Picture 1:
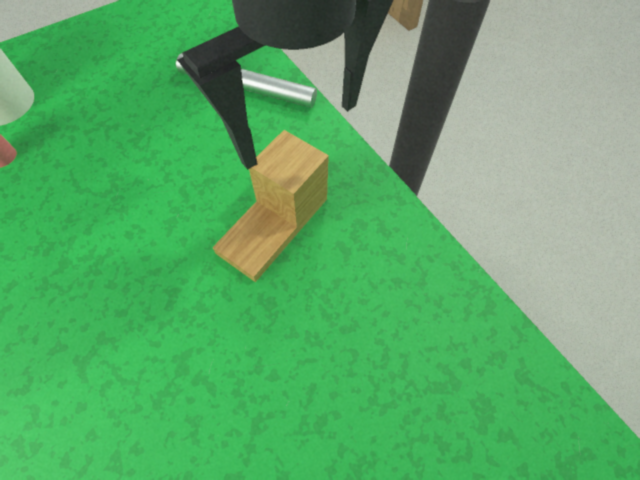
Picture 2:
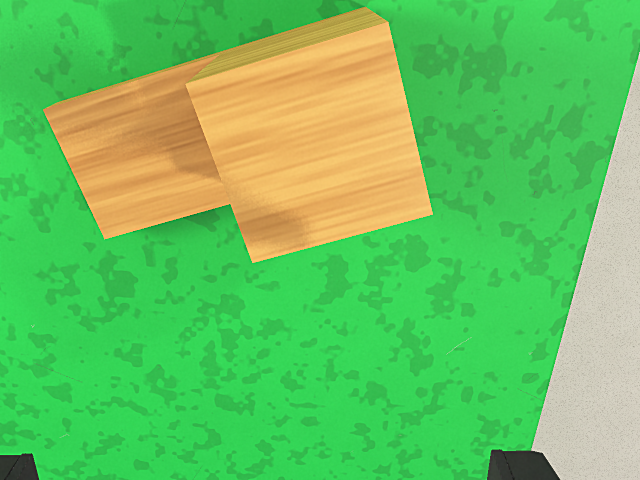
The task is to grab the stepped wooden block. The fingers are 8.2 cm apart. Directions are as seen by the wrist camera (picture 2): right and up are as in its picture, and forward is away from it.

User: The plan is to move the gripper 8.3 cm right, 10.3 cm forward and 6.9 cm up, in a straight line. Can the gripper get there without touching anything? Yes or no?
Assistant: No

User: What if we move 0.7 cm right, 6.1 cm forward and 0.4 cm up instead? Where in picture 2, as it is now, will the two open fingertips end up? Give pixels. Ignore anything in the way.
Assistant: [163, 371] and [453, 369]
